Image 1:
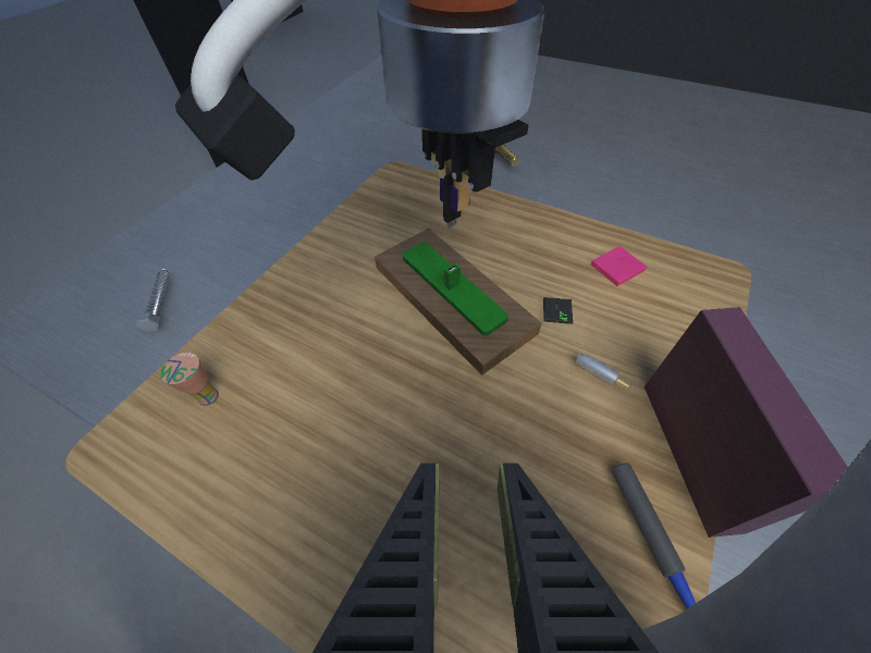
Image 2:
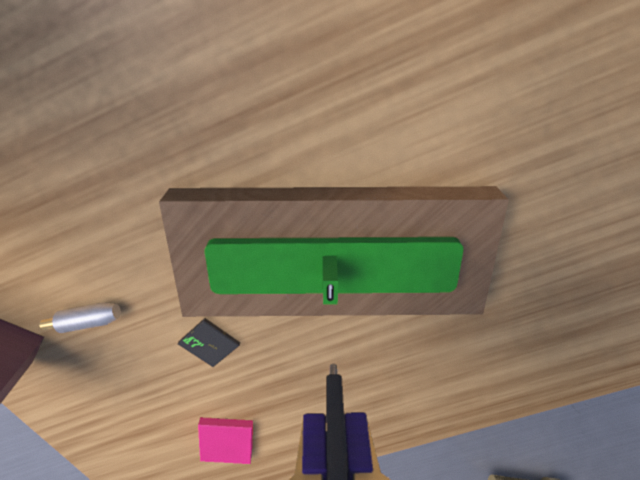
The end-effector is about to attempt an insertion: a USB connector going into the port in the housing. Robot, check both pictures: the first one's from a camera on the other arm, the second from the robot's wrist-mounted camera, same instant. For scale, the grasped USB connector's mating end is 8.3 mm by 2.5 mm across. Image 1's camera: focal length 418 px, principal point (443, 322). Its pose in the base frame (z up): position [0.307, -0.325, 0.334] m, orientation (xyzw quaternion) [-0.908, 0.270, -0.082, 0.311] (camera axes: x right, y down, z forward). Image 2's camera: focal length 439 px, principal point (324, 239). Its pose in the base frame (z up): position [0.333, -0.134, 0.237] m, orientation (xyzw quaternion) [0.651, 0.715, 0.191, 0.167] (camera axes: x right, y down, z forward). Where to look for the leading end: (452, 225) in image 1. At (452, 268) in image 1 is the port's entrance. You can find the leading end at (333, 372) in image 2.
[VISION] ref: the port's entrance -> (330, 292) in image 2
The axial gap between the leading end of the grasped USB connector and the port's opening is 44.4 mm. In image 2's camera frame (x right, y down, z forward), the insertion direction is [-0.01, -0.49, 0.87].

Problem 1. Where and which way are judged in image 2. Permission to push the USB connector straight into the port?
Yes. It's lined up and straight, so slide it straight in.

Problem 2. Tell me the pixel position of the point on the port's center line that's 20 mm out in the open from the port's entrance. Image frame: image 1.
(452, 250)

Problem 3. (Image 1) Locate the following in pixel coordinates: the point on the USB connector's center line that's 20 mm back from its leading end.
(452, 203)

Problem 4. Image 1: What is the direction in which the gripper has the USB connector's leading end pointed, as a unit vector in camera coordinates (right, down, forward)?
[0.02, 0.61, 0.79]

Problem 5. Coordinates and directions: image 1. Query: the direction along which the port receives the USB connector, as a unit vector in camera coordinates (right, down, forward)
[0.02, 0.61, 0.79]

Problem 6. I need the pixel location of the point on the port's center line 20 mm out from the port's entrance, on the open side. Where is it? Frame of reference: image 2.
(331, 324)

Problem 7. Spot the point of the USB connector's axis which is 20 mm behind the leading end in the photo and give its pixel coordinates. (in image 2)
(335, 423)

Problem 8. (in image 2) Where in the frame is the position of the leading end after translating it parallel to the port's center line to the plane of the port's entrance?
(330, 292)

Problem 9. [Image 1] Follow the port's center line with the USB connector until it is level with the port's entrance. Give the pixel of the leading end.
(452, 268)
